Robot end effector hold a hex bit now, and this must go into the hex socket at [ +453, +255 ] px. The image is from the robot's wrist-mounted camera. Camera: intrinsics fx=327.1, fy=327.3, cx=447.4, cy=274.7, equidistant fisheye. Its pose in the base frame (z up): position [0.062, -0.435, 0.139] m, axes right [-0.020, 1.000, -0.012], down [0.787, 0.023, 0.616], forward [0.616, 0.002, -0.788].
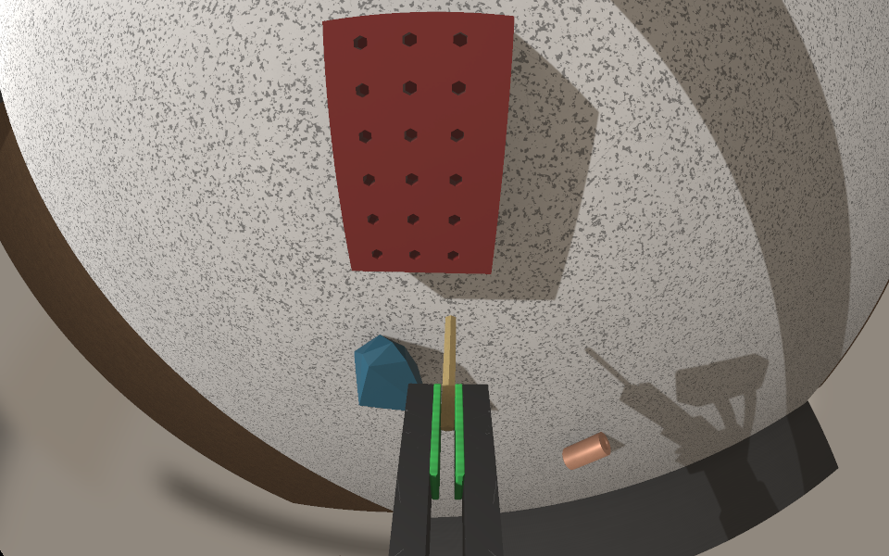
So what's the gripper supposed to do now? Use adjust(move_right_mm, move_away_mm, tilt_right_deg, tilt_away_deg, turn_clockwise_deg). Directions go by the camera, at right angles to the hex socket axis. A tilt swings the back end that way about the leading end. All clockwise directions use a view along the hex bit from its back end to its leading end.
adjust(0.9, -7.9, 1, -2, 1)

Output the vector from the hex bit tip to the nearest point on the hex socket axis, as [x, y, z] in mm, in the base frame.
[-7.9, 0.7, 0.0]

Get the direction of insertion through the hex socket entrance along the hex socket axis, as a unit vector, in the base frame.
[0.00, 0.00, -1.00]
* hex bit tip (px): (450, 318)
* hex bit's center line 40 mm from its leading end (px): (447, 418)
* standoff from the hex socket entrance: 29 mm
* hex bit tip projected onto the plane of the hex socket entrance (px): (451, 270)
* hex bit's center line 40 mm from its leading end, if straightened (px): (449, 416)
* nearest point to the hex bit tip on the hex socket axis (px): (453, 303)
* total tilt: 2.1°
